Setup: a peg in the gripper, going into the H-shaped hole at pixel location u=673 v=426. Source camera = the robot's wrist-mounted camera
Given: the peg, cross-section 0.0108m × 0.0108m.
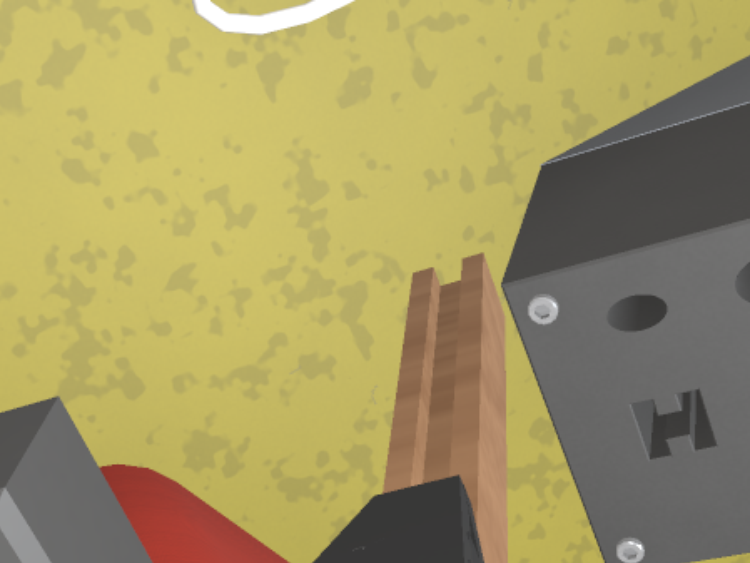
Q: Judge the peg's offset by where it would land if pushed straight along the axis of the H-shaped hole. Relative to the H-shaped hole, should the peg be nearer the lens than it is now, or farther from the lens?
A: Farther
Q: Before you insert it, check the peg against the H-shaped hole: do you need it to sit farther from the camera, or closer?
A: Farther
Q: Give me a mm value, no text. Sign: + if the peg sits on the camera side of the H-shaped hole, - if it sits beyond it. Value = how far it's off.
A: 25
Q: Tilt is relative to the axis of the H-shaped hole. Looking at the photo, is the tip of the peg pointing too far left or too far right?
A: It's pointing too far left.
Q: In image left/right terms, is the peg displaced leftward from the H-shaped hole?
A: Yes
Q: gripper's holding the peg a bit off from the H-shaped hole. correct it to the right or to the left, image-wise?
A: to the right
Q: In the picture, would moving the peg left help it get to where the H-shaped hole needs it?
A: No
